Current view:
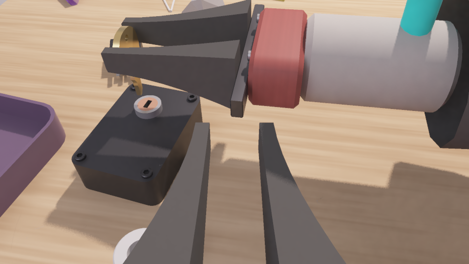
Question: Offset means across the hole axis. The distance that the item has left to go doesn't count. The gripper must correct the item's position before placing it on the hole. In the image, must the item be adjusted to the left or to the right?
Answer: To the right

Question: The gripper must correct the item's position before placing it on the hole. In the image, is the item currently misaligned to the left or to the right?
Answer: To the left

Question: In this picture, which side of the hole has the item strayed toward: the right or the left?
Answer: It has strayed toward the left.

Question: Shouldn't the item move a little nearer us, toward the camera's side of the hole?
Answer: Yes
